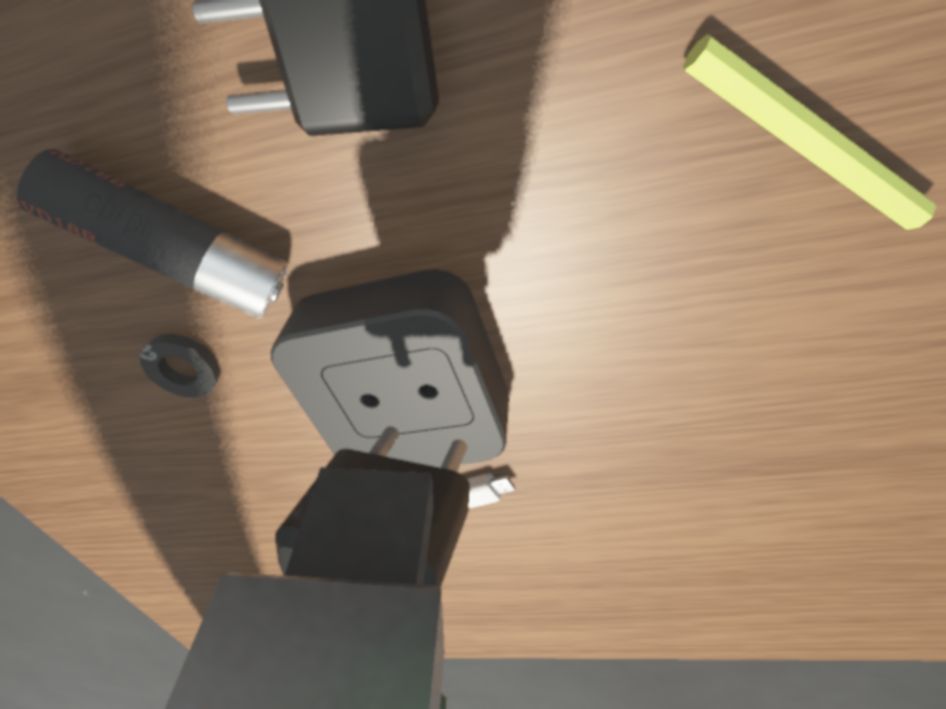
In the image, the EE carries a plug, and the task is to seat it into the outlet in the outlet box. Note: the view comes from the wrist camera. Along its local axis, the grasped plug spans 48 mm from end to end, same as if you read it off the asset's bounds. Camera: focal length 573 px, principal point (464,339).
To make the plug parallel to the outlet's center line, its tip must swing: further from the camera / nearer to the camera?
nearer
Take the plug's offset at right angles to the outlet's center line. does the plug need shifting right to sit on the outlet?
no
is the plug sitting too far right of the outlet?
yes
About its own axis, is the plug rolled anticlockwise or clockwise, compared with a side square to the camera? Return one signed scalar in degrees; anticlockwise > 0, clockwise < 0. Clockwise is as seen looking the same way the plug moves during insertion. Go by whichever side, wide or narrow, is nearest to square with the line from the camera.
23
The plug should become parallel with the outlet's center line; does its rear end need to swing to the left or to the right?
right
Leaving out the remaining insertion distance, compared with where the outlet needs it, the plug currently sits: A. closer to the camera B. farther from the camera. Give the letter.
A
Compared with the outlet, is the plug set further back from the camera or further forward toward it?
Further forward
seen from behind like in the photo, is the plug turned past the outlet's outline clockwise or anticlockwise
clockwise
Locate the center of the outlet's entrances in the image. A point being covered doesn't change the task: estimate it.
(398,396)
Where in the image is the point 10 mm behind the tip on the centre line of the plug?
(413,460)
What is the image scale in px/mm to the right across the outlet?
3.4
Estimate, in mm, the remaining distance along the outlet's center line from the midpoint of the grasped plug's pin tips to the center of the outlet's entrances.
18.1 mm
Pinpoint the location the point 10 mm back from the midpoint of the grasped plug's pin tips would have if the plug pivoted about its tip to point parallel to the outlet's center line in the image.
(419,468)
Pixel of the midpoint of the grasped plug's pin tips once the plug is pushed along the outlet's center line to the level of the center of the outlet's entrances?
(435,390)
